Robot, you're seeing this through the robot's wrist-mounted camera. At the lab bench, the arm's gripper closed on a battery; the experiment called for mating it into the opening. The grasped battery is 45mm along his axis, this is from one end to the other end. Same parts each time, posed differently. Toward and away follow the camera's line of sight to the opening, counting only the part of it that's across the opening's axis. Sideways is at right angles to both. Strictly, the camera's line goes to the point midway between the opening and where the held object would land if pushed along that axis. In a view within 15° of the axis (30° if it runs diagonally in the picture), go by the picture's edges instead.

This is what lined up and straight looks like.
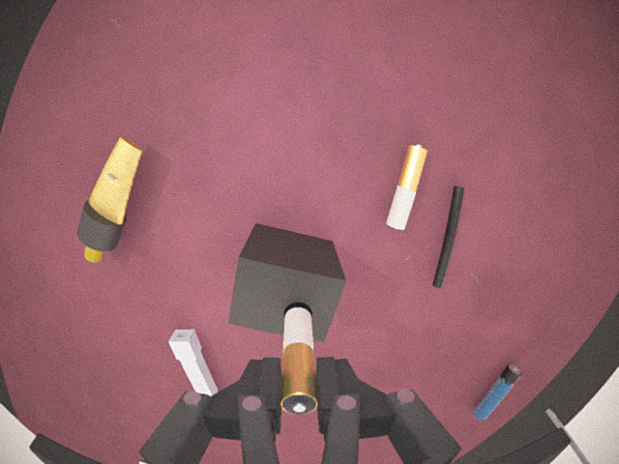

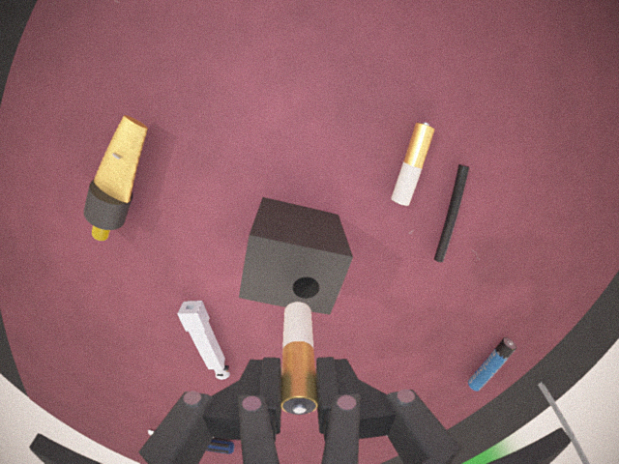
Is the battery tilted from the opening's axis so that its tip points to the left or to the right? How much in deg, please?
0 degrees
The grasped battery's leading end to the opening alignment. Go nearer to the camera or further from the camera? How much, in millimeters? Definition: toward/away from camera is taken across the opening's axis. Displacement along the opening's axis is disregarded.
2.4 mm nearer
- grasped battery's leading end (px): [297, 311]
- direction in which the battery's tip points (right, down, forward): [-0.04, -0.39, 0.92]

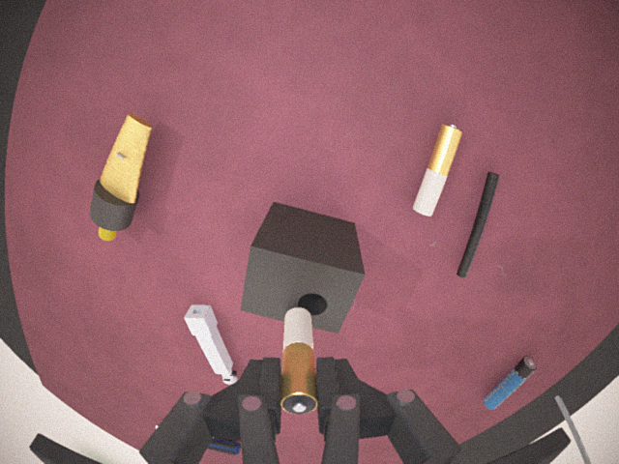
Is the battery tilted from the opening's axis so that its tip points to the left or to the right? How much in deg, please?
5 degrees left
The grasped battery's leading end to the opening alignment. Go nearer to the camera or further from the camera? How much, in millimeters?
6.4 mm nearer
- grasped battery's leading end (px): [298, 317]
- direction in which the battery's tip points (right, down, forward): [-0.04, -0.31, 0.95]

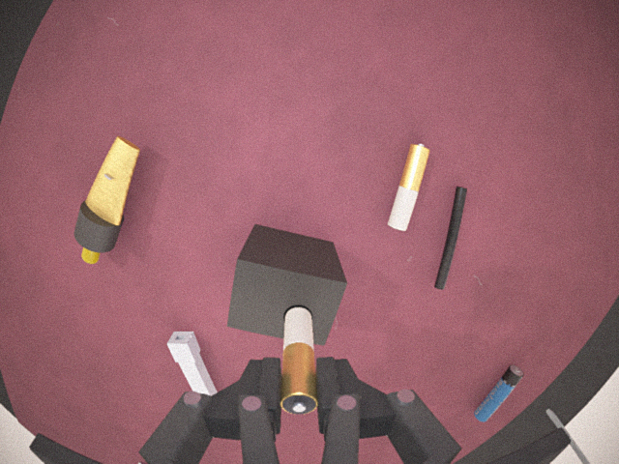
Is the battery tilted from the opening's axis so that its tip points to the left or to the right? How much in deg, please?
0 degrees
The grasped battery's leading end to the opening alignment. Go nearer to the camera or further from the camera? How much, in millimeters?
0.3 mm nearer
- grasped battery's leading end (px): [298, 317]
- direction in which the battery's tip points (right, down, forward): [-0.04, -0.31, 0.95]

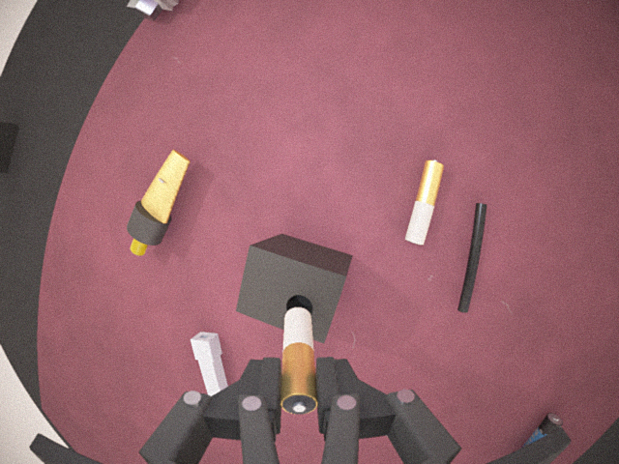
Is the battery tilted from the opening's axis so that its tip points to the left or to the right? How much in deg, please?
18 degrees left
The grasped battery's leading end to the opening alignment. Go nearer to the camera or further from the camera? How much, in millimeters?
1.1 mm nearer
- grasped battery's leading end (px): [298, 317]
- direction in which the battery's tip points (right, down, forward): [-0.04, -0.31, 0.95]

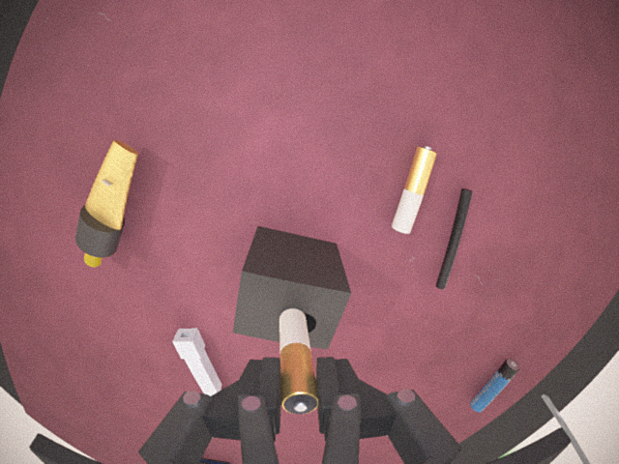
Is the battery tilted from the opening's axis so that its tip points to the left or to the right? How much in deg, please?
3 degrees left
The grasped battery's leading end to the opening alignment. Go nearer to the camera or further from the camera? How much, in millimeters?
3.3 mm further
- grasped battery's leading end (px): [292, 319]
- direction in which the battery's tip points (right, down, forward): [-0.10, -0.29, 0.95]

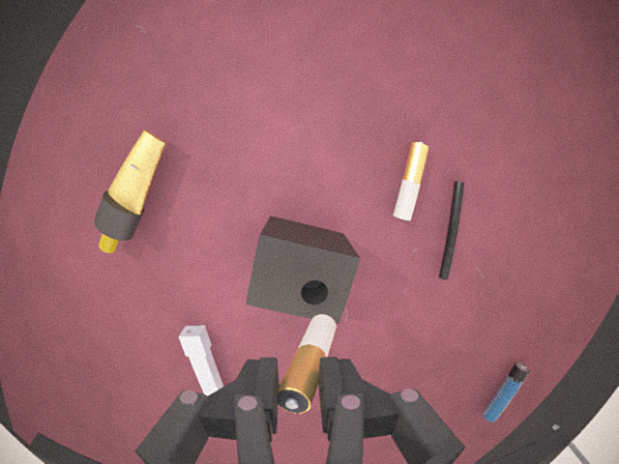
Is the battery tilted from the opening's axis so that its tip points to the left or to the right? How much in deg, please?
16 degrees right
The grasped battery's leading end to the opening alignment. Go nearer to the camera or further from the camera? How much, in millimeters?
10.1 mm nearer
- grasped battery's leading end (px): [323, 325]
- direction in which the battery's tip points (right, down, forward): [0.24, -0.21, 0.95]

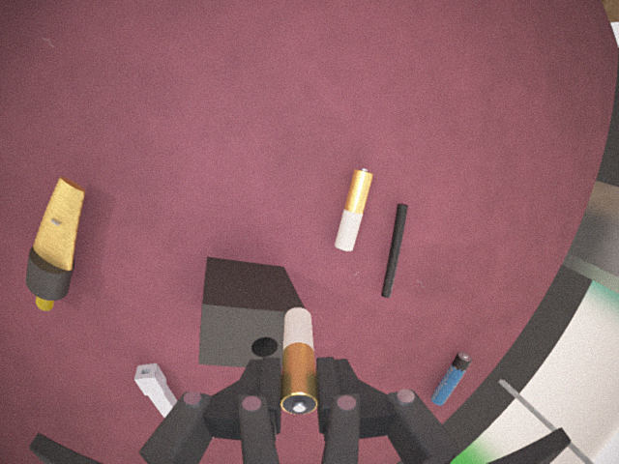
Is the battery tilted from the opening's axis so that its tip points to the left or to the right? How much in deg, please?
14 degrees right
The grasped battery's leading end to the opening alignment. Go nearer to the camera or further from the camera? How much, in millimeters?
12.1 mm further
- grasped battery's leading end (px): [298, 317]
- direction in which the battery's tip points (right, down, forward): [-0.04, -0.31, 0.95]
